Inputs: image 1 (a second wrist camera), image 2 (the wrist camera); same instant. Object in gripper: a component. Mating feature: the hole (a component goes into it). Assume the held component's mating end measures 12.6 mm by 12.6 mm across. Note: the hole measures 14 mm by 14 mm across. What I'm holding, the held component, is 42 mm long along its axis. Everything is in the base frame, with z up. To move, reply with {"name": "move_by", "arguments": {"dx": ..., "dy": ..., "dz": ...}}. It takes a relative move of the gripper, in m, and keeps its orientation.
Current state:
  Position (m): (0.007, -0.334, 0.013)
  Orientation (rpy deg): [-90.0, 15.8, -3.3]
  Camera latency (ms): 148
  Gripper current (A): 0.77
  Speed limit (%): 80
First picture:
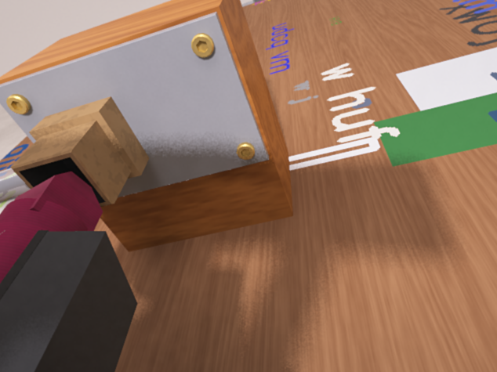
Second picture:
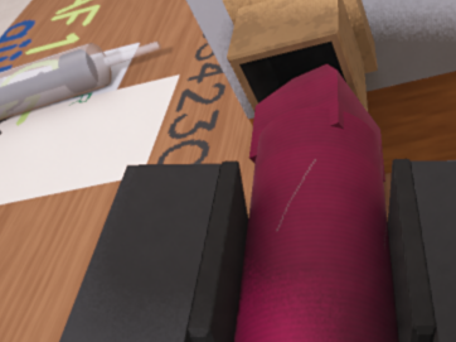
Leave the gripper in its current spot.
{"name": "move_by", "arguments": {"dx": 0.000, "dy": 0.000, "dz": 0.000}}
